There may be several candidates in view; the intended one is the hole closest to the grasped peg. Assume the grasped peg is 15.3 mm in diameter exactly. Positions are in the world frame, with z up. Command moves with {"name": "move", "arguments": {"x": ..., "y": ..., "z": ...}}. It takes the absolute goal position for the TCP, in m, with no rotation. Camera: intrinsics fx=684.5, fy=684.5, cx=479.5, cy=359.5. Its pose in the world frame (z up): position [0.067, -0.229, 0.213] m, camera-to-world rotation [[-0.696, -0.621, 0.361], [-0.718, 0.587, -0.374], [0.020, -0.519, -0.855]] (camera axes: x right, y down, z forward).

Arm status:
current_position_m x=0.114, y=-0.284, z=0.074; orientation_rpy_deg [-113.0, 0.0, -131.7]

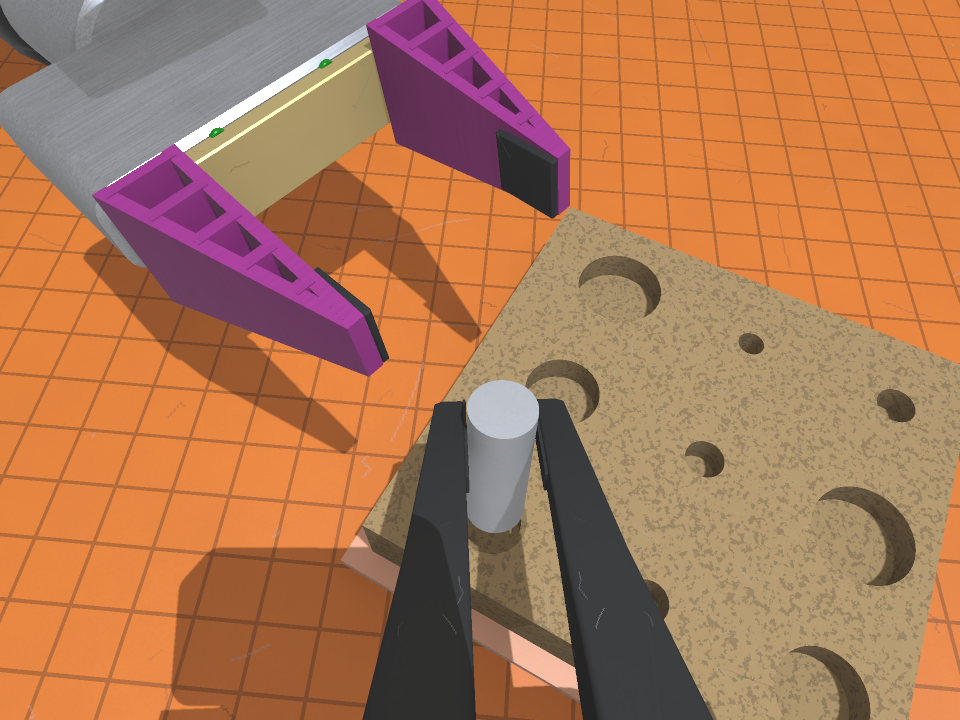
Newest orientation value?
[-113.0, 0.0, -131.7]
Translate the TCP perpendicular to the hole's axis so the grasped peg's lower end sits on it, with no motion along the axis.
{"name": "move", "arguments": {"x": 0.115, "y": -0.284, "z": 0.074}}
